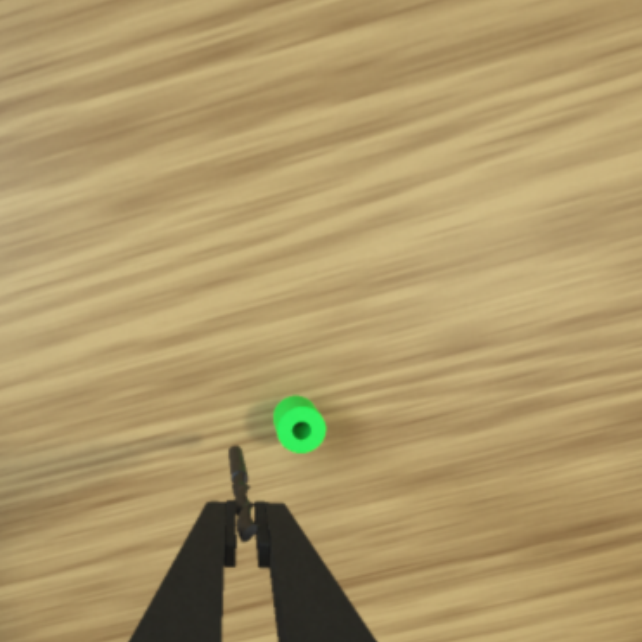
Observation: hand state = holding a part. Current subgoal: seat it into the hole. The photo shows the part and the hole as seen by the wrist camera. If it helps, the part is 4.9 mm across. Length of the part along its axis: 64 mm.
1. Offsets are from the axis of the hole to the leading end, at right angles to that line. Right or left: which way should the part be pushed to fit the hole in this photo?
It should be pushed to the right.
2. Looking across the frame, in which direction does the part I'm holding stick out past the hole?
To the left.
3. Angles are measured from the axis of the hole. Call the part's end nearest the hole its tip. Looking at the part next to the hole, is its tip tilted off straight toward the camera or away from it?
Its tip is tilted off away from the camera.
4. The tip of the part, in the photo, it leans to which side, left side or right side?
left
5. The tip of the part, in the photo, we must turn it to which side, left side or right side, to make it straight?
right
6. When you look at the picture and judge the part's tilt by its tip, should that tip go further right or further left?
The tip should go further right.
